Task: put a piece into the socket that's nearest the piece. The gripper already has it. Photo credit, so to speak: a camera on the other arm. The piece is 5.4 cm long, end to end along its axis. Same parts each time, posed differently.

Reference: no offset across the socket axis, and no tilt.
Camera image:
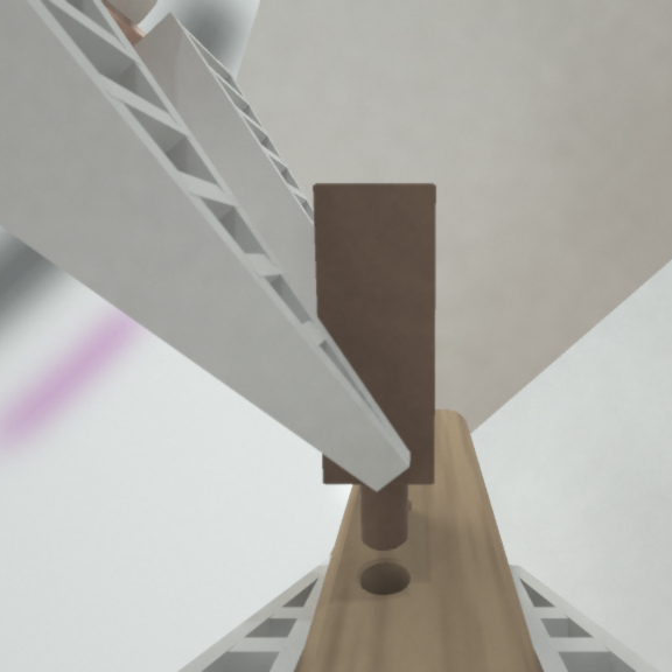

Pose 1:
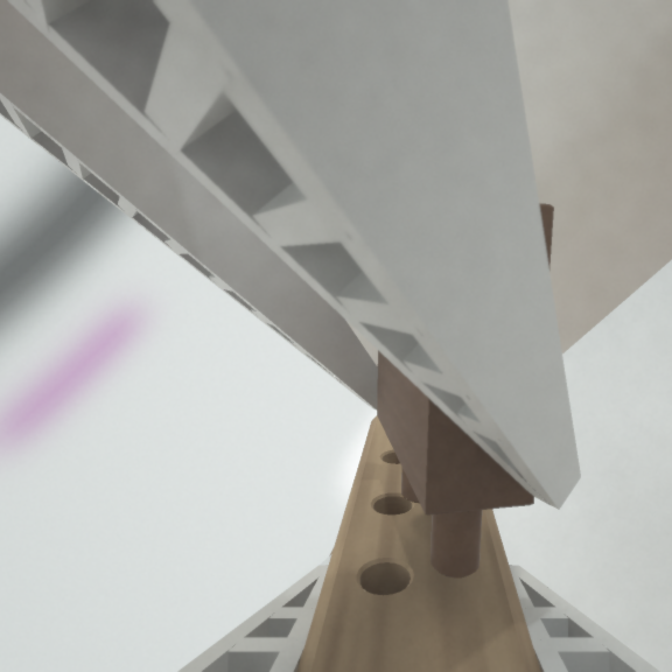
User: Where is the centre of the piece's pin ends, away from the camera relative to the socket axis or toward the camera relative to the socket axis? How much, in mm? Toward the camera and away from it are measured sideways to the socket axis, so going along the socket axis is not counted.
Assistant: Toward, 3.6 mm

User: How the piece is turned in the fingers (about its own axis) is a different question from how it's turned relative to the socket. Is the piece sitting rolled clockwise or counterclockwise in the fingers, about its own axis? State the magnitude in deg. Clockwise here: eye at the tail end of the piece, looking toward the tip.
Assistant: Clockwise, 20°

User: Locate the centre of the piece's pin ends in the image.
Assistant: (434, 525)

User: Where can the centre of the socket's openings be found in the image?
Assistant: (389, 534)

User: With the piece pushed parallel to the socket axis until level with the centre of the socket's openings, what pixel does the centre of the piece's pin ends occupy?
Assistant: (434, 545)

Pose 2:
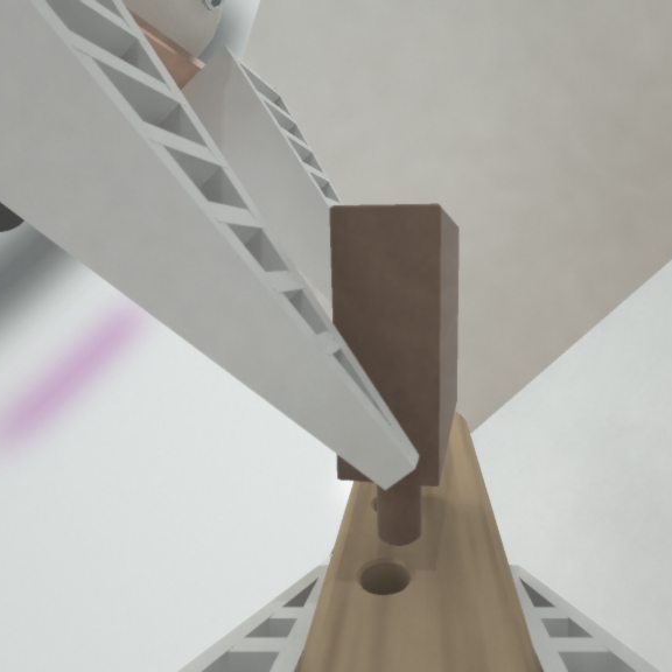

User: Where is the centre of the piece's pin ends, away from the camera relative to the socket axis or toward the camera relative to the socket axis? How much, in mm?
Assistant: Away, 4.3 mm

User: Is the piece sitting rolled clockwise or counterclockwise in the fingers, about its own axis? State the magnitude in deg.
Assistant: Clockwise, 1°

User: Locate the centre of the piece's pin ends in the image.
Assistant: (410, 501)

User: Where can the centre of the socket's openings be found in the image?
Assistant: (389, 534)

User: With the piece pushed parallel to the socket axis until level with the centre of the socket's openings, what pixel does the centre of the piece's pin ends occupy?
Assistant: (410, 521)

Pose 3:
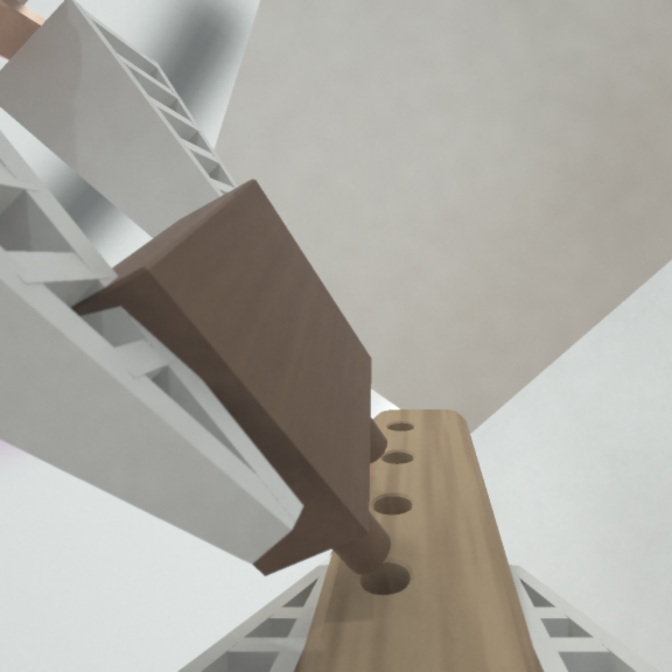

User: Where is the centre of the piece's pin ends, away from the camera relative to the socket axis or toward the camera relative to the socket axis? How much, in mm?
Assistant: Toward, 2.2 mm

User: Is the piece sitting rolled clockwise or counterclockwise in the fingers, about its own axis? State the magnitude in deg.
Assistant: Clockwise, 5°

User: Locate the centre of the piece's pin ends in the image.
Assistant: (371, 496)

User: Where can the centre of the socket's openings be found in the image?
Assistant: (389, 534)

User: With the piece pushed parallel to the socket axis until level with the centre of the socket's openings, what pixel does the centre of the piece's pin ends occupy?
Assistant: (372, 542)

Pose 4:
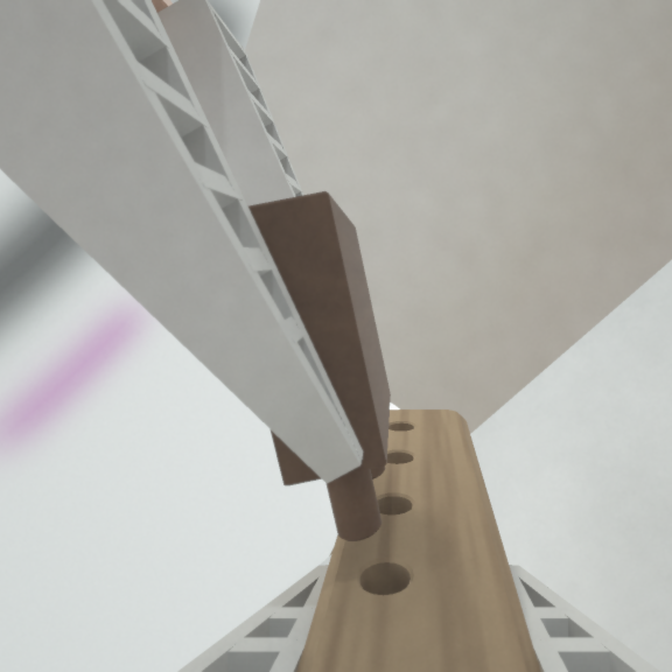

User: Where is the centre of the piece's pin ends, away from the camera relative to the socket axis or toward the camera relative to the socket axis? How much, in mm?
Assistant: Away, 4.3 mm

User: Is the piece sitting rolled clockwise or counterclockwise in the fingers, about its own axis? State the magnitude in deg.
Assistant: 0°

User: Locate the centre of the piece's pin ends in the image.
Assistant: (365, 499)

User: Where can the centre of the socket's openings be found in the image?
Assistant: (389, 534)

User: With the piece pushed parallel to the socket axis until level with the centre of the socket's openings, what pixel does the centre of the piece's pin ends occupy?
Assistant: (365, 523)
